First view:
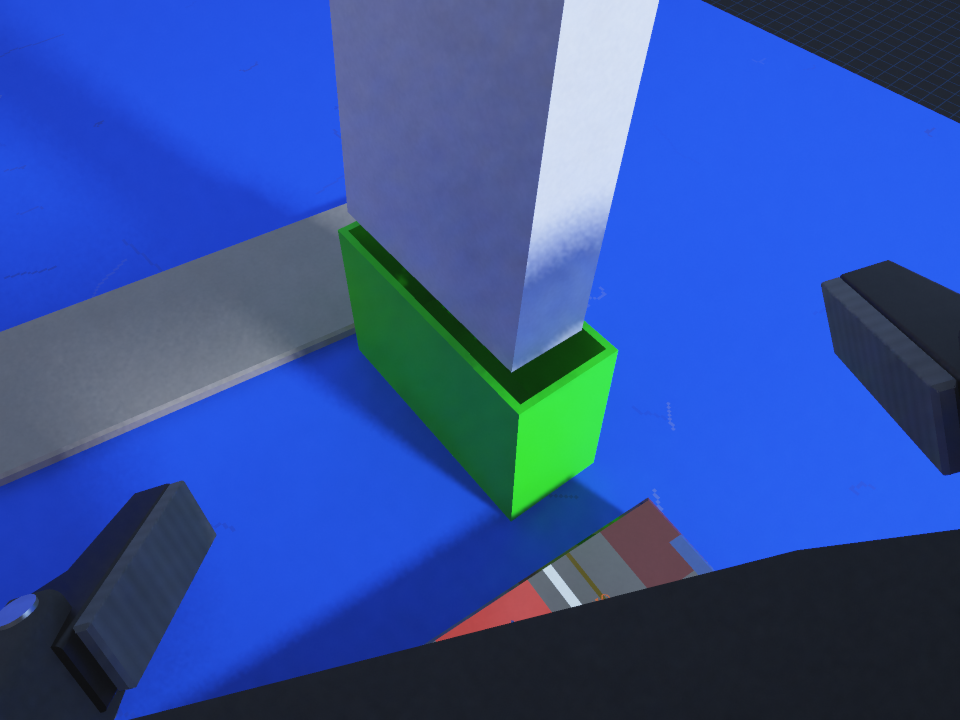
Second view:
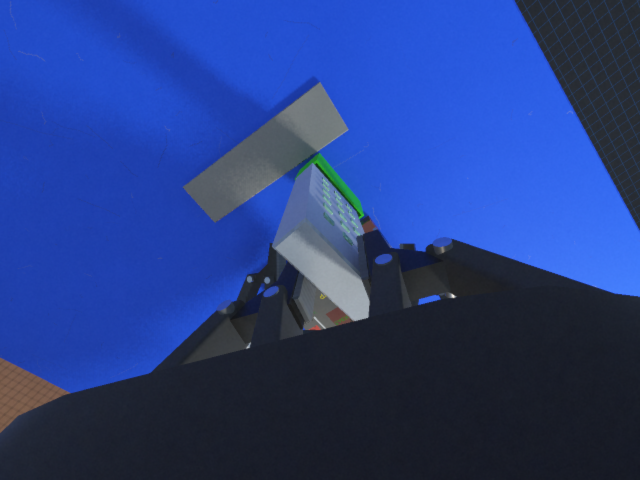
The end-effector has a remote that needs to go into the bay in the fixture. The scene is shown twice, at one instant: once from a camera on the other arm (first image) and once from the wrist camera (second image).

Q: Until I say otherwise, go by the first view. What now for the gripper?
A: Tilt the remote's rear end 3 degrees left, pivoting on its tip. Move the remote 2 mm right and 2 mm towards the camera. Then push it straight in.
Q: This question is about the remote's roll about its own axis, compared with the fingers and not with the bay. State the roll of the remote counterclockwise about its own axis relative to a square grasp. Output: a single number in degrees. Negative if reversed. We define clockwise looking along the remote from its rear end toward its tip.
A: 21
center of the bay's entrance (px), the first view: (469, 286)
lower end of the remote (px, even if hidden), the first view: (457, 271)
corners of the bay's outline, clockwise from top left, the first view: (347, 230), (428, 191), (606, 348), (520, 404)
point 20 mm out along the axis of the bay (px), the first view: (468, 182)
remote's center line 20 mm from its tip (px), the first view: (463, 164)
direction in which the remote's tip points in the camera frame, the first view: [-0.06, 0.64, 0.77]
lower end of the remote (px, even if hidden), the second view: (327, 194)
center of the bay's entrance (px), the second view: (330, 198)
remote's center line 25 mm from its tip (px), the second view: (328, 207)
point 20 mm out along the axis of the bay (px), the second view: (329, 208)
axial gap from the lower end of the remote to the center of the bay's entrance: 1 mm
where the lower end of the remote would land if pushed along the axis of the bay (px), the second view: (327, 194)
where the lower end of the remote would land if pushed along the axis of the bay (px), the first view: (458, 275)
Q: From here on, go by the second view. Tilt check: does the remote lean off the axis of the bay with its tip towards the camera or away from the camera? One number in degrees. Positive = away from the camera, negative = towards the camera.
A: 1
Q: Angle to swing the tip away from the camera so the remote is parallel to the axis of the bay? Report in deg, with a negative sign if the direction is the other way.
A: -1
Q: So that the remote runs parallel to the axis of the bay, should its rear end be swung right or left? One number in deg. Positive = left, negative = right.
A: 3
